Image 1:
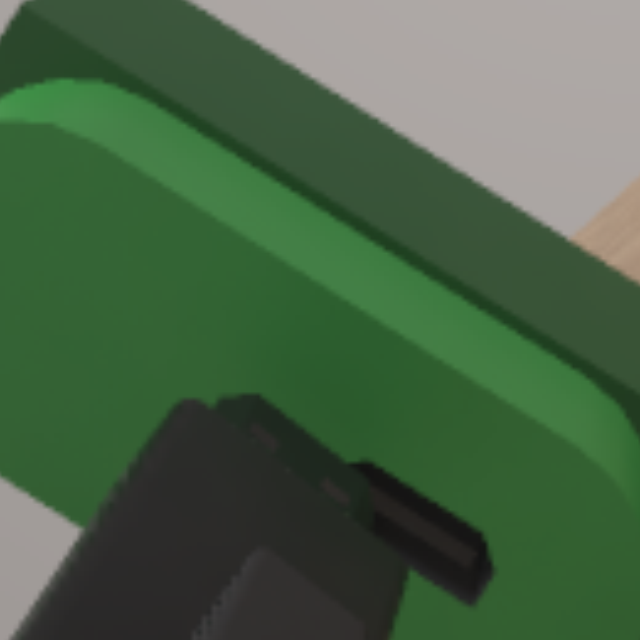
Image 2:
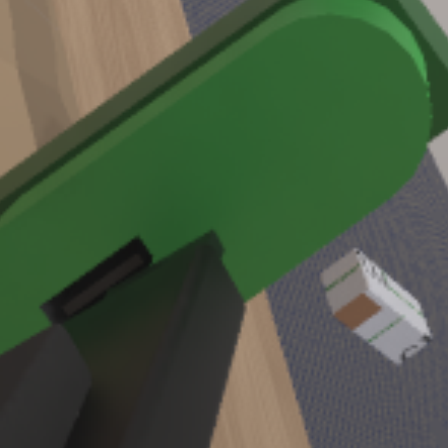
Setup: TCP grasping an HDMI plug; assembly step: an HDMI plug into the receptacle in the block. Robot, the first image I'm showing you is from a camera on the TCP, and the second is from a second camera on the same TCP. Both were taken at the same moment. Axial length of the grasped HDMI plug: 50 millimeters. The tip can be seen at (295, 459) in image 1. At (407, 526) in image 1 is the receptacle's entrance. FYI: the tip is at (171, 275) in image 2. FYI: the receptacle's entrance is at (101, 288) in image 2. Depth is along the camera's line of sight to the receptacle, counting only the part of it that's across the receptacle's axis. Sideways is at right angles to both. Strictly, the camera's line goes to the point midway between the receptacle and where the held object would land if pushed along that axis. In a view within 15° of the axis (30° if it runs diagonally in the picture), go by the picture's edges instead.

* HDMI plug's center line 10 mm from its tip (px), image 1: (258, 538)
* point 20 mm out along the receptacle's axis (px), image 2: (44, 393)
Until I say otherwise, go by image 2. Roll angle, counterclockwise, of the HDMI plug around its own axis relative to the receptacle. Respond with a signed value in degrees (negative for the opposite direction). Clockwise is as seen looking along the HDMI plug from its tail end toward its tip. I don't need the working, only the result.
-6
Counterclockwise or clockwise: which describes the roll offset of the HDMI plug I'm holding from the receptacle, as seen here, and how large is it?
Clockwise, 6°.
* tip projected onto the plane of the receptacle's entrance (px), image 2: (179, 254)
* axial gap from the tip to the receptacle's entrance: 4.8 mm
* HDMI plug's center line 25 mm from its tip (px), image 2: (111, 415)
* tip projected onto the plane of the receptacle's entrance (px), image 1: (310, 427)
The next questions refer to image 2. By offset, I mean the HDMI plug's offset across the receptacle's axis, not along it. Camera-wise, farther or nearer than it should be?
Nearer
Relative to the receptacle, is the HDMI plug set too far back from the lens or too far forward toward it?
Too far forward toward the lens, 7.7 mm.
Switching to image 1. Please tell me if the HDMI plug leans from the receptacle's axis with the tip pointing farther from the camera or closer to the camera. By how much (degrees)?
0°
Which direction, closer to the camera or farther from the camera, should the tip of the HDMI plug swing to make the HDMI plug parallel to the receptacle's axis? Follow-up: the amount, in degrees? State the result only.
0°
